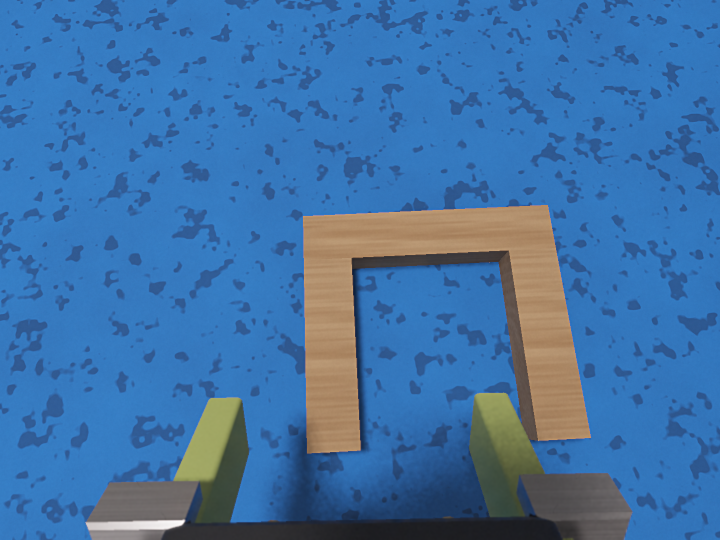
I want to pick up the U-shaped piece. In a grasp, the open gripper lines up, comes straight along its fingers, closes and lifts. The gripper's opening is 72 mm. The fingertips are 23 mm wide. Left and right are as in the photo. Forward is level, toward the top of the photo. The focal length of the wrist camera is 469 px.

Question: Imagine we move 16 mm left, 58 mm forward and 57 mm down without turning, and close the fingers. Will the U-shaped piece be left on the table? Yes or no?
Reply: Yes

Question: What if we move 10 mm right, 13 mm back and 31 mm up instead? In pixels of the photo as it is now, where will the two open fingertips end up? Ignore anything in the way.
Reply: [254, 485] and [544, 479]

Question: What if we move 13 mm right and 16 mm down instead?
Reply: [292, 425] and [496, 421]

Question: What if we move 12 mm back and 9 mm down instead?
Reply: [250, 465] and [467, 460]

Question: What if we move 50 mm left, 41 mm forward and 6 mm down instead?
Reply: [117, 304] and [319, 301]

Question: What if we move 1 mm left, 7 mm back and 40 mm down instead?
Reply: [266, 442] and [447, 438]

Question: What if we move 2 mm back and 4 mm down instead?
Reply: [249, 430] and [468, 426]
